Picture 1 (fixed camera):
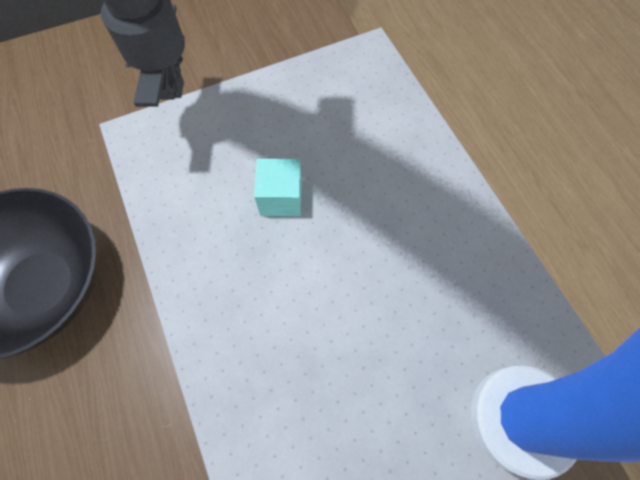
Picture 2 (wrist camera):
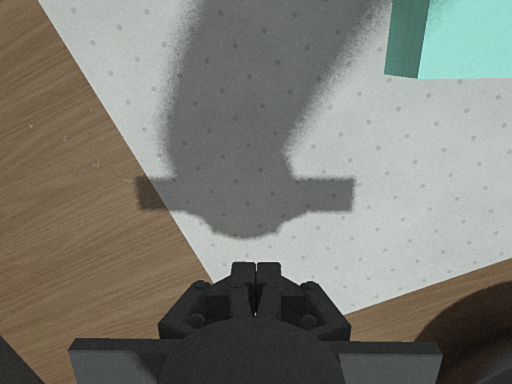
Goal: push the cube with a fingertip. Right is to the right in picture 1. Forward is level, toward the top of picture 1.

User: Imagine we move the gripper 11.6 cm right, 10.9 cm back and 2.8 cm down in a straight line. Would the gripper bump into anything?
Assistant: Yes.
